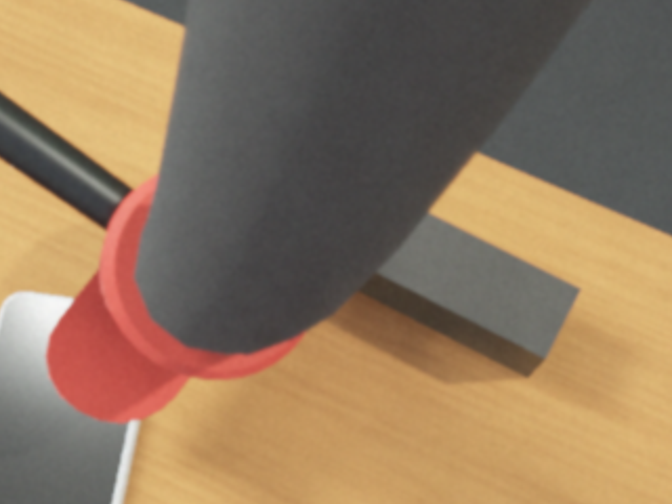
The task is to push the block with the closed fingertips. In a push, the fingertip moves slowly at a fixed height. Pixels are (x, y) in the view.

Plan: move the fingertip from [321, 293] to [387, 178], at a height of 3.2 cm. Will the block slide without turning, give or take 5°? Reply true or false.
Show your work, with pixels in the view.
In the view, it goes mostly up.
The center of mass is at [452, 285]. Projected to the push's height, it's at [453, 279].
The push's line passes left of the center of mass.
Pushing up, left of the center of mass, turns it clockwise.
Answer: false
